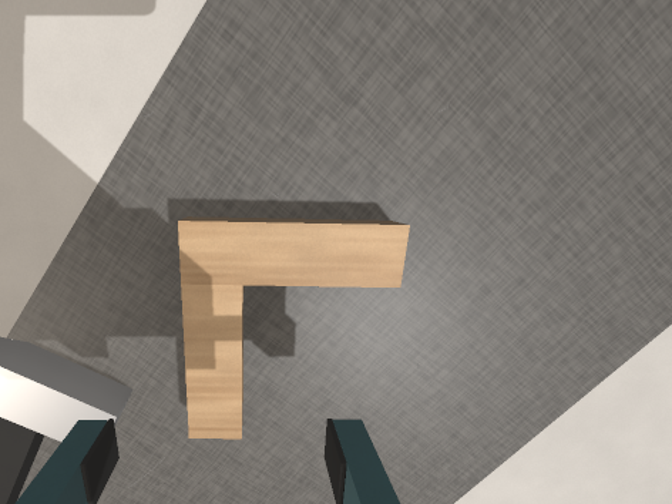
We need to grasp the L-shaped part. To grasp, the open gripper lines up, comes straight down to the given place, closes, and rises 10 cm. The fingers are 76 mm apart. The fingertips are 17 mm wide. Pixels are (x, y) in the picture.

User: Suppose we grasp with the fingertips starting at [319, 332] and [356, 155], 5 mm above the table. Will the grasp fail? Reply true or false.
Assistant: false
